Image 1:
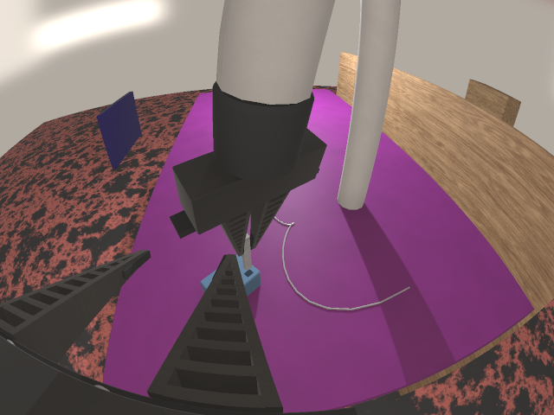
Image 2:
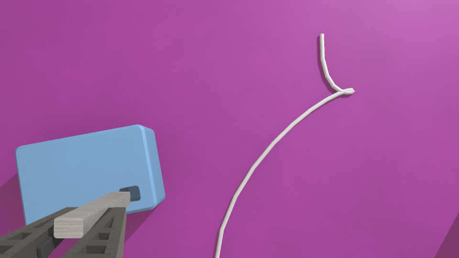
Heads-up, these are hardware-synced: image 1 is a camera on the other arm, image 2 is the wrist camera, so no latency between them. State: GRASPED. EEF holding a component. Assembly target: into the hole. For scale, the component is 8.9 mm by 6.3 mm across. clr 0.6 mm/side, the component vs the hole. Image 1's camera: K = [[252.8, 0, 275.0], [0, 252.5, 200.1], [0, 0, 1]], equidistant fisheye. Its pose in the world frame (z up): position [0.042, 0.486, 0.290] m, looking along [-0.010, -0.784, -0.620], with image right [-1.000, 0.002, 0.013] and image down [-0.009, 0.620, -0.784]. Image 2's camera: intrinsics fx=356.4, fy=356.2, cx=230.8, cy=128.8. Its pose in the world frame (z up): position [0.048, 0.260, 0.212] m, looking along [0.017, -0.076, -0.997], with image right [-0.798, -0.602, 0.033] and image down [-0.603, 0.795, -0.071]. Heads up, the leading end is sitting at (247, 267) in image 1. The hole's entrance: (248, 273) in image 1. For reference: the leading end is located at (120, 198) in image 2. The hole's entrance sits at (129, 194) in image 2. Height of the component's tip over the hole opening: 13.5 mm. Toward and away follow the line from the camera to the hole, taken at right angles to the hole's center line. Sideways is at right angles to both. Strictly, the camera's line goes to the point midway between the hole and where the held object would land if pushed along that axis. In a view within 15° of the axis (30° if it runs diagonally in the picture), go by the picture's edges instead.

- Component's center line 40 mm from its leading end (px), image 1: (245, 246)
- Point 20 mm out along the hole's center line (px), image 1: (247, 263)
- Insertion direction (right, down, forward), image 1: [-0.01, 0.78, 0.62]
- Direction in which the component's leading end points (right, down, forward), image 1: [-0.03, 0.76, 0.65]
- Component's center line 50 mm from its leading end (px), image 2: (76, 223)
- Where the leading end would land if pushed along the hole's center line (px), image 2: (128, 195)
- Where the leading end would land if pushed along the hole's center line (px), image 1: (248, 273)

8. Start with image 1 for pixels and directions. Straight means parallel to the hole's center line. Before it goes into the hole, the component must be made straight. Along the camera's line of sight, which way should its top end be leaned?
Away from the camera

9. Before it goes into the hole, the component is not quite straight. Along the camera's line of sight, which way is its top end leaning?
Toward the camera

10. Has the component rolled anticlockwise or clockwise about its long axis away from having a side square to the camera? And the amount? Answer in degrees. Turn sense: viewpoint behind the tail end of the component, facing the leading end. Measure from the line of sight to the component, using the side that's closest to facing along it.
Unclear from this view: probably between 23 degrees anticlockwise and 64 degrees anticlockwise. I'd look again from closer, or from another side.

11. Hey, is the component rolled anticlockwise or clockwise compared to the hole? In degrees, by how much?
Clockwise, 11 degrees

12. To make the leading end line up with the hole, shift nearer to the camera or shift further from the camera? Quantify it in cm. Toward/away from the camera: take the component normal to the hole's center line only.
0.0 cm
